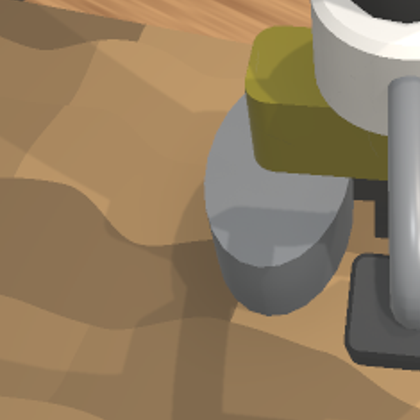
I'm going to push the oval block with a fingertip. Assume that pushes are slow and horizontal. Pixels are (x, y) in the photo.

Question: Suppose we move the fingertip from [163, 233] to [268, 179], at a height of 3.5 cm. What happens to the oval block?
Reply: It slides along with almost no turn.

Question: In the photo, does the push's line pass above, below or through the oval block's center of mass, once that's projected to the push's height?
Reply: Through it

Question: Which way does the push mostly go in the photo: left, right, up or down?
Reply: right
